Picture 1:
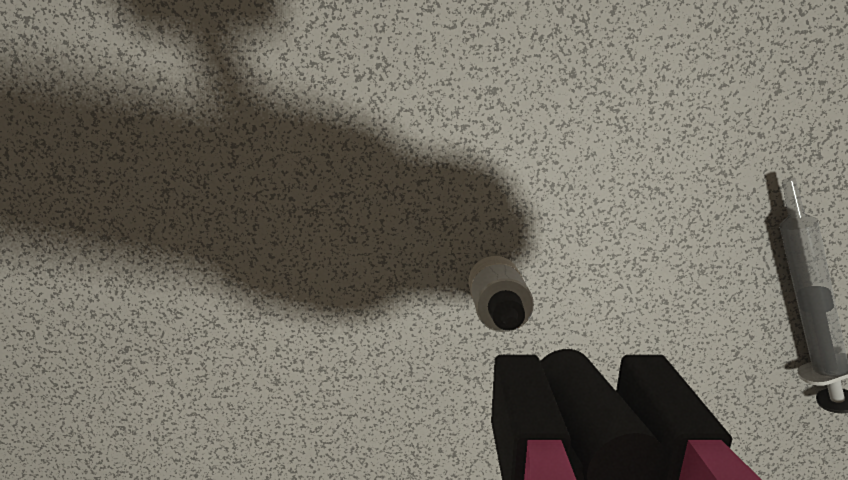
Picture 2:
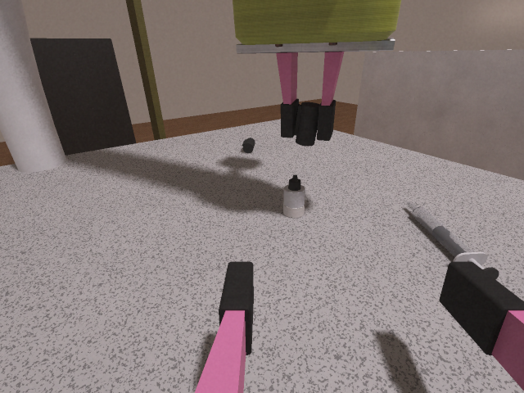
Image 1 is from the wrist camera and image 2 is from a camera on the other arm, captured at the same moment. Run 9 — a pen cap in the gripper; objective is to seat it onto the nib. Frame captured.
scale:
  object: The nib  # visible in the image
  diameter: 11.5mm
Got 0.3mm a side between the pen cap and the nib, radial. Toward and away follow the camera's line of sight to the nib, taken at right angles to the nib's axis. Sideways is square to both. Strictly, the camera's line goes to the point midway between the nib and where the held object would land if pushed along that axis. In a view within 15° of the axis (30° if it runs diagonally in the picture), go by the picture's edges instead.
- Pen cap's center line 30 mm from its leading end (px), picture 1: (625, 466)
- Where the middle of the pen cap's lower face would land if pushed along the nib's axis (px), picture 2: (302, 176)
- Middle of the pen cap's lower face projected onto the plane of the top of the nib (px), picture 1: (534, 323)
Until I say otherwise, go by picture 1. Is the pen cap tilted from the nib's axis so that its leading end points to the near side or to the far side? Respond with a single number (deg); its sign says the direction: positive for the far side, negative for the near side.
-4.8
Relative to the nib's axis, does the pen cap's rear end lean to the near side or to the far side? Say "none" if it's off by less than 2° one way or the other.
Far side
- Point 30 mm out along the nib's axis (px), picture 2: (296, 142)
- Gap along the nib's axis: 3.01 cm
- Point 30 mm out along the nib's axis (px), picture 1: (533, 373)
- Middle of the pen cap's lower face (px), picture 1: (561, 376)
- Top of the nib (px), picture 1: (511, 322)
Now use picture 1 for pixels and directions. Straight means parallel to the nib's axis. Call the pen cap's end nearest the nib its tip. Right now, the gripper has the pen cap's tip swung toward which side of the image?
Left
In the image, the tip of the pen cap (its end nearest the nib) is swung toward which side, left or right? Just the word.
left
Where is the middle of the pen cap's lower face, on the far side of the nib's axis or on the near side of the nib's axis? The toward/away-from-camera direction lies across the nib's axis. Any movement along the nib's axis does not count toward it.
Far side
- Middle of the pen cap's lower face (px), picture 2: (304, 142)
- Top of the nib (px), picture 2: (295, 175)
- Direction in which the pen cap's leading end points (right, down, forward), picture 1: [-0.12, -0.29, 0.95]
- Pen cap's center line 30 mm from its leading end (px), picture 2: (311, 105)
